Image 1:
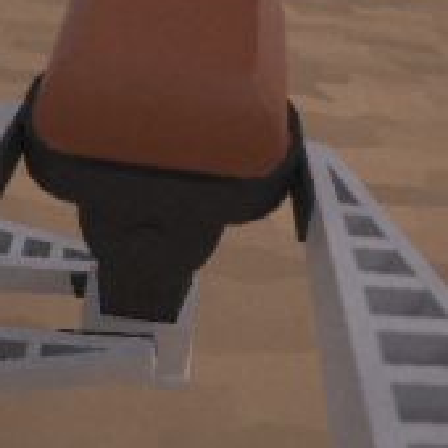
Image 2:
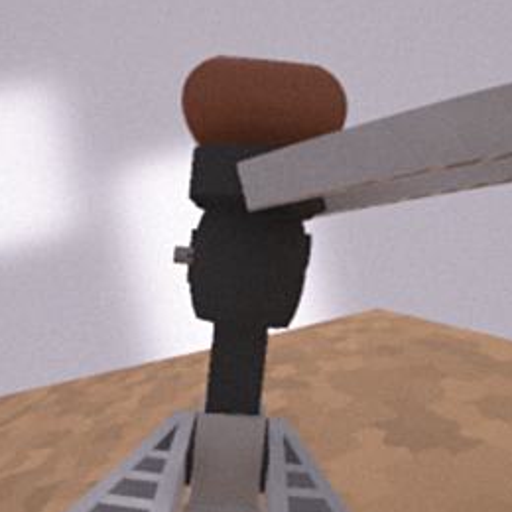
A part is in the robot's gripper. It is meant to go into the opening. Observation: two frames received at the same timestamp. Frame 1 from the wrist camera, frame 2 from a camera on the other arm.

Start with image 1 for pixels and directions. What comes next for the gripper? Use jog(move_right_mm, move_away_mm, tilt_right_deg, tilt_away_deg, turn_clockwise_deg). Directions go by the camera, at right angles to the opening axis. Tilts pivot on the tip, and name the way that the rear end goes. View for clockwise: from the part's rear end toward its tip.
jog(-0.1, 0.0, 0, 0, 0)
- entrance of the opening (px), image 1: [141, 296]
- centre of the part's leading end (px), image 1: [141, 295]
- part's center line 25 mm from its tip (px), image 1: [149, 231]
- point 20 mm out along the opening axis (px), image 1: [147, 245]
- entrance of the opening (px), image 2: [233, 405]
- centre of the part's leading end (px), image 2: [233, 404]
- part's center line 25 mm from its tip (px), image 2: [244, 304]
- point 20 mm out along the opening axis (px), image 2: [241, 325]
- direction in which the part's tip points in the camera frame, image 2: [-0.10, 0.99, 0.07]
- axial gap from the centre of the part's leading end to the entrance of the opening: 0.2 mm
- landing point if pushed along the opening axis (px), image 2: [233, 405]
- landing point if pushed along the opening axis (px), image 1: [141, 296]
